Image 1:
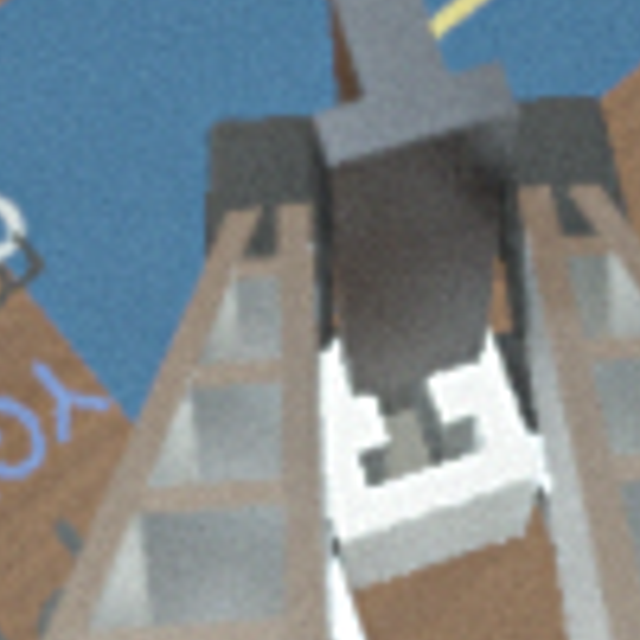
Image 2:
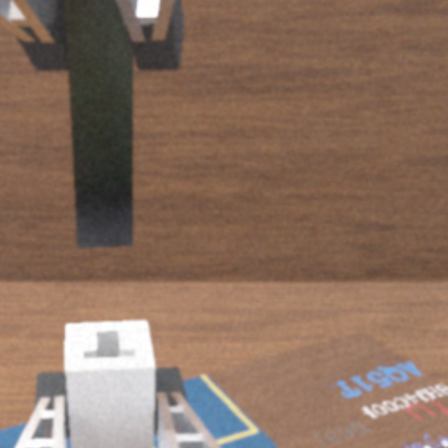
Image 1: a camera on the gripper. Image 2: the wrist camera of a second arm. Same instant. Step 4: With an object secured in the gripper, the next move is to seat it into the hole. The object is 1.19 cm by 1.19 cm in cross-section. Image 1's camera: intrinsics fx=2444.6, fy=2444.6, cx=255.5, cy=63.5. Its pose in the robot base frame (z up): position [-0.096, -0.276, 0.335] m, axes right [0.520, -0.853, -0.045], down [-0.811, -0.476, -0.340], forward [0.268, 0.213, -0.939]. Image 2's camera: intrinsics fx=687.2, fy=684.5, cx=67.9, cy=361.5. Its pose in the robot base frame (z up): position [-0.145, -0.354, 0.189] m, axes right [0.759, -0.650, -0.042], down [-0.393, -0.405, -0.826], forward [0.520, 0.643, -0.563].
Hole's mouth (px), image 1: [407, 408]
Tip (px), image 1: [397, 316]
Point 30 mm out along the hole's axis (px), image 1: [409, 336]
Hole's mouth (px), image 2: [108, 343]
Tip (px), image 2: [104, 235]
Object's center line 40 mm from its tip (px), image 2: [99, 36]
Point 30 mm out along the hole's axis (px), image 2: [105, 225]
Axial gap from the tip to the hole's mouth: 26.4 mm
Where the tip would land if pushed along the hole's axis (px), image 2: [107, 337]
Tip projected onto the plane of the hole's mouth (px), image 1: [397, 382]
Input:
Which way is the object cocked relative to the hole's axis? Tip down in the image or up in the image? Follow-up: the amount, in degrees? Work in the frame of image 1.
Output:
0 degrees
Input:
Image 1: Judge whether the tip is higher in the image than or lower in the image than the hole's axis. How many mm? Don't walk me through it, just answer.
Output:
Higher, 2.6 mm
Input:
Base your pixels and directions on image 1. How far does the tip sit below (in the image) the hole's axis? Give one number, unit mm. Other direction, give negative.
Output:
-2.6
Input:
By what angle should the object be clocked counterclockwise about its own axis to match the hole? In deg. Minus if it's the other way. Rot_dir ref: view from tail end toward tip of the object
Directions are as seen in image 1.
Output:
2
